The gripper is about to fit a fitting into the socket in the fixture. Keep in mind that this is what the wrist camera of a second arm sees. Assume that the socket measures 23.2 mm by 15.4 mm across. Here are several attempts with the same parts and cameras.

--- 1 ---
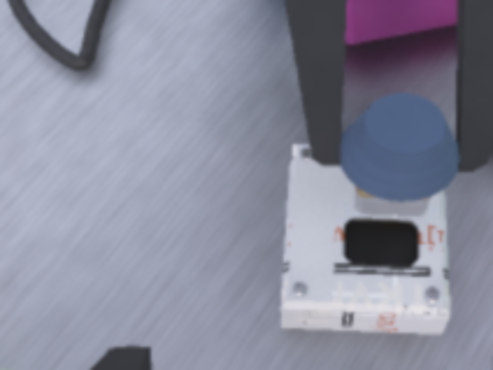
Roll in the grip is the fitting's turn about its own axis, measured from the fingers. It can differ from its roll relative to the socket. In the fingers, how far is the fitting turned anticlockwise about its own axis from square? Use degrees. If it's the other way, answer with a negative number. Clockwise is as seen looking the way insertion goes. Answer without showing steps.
0

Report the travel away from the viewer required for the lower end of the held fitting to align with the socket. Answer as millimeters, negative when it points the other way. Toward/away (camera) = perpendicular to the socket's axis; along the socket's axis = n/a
0.0
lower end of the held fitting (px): (390, 196)
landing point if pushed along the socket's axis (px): (381, 241)

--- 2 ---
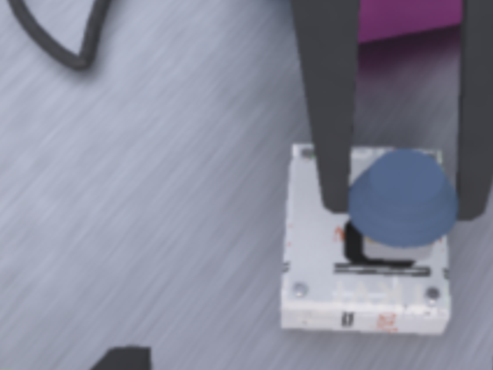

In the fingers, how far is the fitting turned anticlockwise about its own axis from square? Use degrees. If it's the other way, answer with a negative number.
1

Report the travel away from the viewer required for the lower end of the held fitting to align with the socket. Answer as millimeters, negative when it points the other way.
2.7
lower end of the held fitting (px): (397, 241)
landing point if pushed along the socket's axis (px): (394, 252)

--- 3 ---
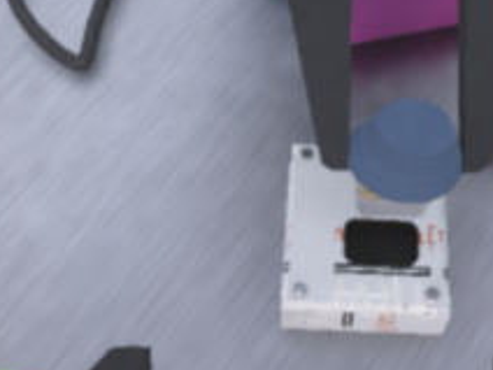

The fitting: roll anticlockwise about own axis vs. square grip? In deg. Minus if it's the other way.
0

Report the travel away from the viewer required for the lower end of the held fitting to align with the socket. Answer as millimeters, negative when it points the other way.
-2.5
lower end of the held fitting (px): (388, 198)
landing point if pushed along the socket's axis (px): (381, 234)

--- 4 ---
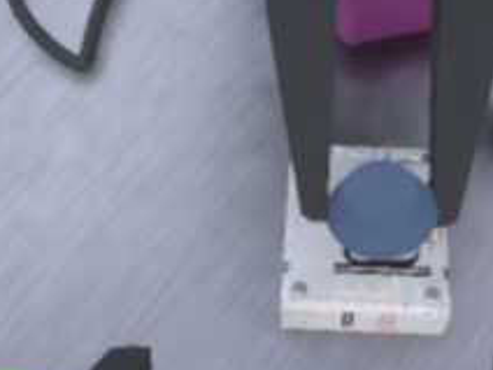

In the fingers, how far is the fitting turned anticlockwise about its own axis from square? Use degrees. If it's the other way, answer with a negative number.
1

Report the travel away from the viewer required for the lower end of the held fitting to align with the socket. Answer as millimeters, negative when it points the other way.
2.7
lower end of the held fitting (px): (383, 241)
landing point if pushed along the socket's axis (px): (381, 249)

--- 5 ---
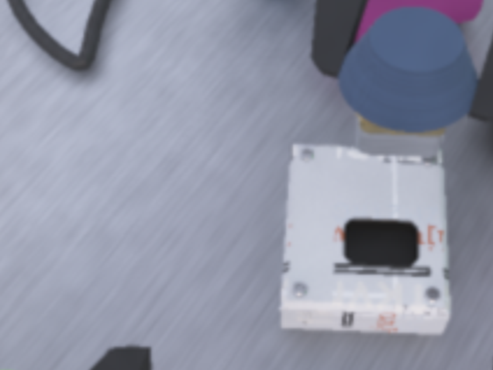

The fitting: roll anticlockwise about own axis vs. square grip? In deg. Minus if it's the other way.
17

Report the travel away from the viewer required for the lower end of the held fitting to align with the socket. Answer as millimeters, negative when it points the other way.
-0.2
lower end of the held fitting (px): (397, 136)
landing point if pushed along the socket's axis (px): (377, 240)

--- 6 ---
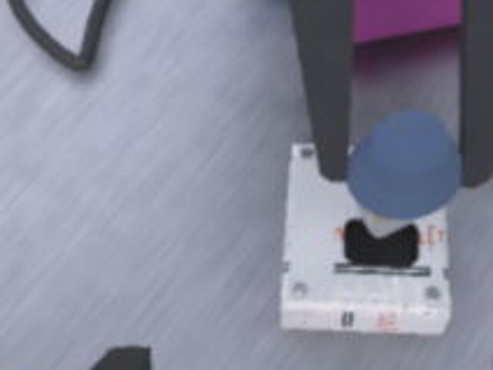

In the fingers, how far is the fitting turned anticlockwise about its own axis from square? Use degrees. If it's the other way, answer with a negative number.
31

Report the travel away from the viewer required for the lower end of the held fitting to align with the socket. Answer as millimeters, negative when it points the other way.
1.5
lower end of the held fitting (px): (395, 208)
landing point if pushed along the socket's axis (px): (386, 247)

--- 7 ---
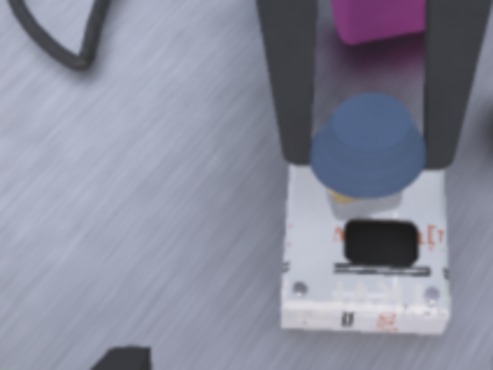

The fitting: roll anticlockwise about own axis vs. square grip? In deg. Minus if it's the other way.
17

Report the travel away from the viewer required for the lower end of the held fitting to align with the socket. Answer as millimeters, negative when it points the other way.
-0.6
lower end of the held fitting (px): (362, 197)
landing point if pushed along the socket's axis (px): (357, 235)

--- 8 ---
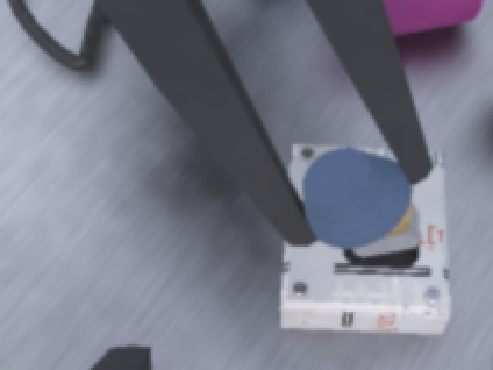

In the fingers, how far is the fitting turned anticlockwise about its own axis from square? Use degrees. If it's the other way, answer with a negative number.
-21

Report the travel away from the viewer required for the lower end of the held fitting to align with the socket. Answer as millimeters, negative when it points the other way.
4.0
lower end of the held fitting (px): (388, 233)
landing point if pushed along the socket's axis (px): (384, 253)
